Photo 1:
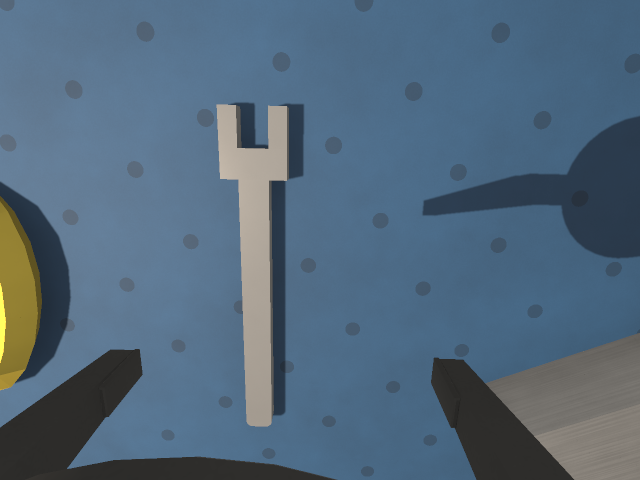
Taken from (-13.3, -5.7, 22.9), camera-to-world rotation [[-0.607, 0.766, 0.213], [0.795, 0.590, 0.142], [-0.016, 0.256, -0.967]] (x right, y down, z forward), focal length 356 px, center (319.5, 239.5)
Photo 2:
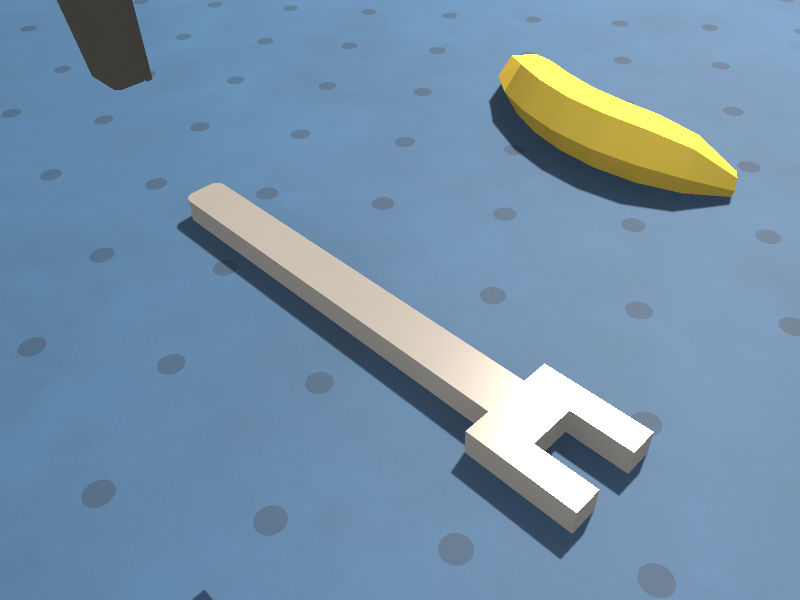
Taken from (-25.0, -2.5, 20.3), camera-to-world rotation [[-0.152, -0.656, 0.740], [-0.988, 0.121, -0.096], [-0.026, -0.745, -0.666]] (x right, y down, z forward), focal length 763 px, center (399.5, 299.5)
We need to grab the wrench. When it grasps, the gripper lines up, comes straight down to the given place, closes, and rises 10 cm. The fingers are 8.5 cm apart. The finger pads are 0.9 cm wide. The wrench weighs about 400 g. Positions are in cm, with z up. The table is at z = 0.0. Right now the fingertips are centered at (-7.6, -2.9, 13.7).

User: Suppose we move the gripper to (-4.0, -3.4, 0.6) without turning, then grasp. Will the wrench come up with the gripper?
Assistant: Yes
